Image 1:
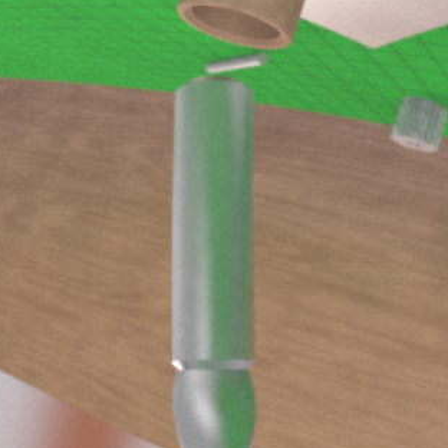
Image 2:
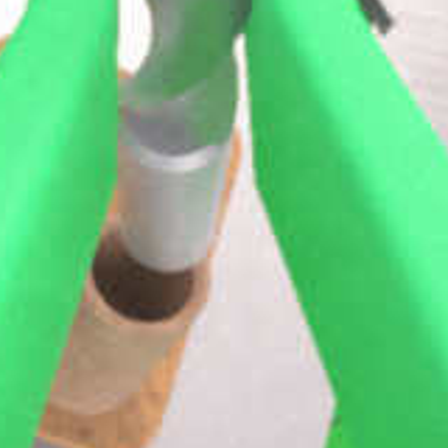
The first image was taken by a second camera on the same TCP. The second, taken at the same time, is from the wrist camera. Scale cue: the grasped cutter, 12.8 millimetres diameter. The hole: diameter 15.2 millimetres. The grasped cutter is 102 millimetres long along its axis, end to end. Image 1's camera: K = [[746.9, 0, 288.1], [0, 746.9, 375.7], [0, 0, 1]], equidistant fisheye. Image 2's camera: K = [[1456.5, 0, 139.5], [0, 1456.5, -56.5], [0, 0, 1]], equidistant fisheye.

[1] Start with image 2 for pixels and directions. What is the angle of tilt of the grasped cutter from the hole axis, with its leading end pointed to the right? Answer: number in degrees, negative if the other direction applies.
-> +16
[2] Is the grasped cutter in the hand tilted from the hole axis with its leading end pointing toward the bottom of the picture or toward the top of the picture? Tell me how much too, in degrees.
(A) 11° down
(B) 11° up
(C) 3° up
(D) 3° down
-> B
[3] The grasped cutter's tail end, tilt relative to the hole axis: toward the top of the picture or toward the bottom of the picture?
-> down
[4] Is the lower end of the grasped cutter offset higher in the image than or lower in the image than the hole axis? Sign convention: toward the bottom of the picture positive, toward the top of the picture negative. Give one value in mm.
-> -1.7
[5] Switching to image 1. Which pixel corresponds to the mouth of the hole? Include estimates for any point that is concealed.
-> (233, 26)
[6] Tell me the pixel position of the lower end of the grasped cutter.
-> (214, 88)
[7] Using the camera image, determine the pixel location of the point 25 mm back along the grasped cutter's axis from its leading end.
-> (213, 235)
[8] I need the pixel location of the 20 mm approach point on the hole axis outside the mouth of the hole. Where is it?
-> (197, 139)
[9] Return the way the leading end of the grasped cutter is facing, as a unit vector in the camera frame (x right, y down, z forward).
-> [-0.02, -1.00, 0.03]
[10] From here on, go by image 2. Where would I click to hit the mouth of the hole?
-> (145, 270)
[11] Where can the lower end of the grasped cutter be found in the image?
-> (167, 227)
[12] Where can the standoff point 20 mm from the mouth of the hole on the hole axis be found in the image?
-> (188, 208)
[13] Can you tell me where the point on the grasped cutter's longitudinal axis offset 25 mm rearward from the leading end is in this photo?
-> (171, 171)
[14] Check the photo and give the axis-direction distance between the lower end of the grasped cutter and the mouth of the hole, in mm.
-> 10.7
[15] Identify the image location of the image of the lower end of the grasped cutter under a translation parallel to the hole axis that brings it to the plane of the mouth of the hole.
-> (145, 260)
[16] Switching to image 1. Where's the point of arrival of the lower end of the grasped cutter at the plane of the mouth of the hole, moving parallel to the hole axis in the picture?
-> (233, 29)
